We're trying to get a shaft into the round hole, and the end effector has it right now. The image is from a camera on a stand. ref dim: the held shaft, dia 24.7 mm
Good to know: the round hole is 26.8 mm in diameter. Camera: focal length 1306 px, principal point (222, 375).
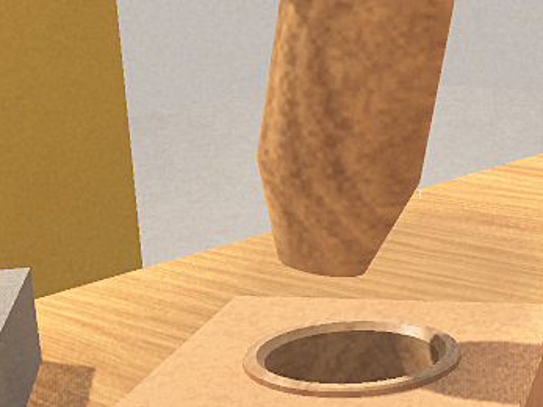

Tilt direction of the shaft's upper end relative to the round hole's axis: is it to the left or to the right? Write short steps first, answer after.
Tip at (321, 264)
30 mm back along its center line: (355, 66)
If it were straight, that would be at (311, 65)
The difference has a component of 43.6 px to the right
At about 6.89 px/mm, that's 43.6 / 6.89 = 6.3 mm
Its upper end leans asin(6.3 / 30) = 12° that way, so its tip points to the left
So: Right

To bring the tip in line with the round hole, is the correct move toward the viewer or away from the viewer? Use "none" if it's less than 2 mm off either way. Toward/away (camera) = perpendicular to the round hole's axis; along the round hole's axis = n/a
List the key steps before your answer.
Tip at (321, 264), round hole at (350, 350)
Gap along the axis ≈ 12.7 mm
Pushed straight in, it lands at (325, 342)
Its miss has a component of 9.1 px away from the viewer
Scale that way ≈ 2.08 px/mm
Offset = 9.1 / 2.08 = 4.4 mm
So: Toward
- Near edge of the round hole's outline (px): (352, 380)
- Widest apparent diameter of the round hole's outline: 175 px
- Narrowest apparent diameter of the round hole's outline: 57 px
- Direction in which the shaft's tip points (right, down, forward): [-0.14, 0.93, 0.34]
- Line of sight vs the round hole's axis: 71 degrees
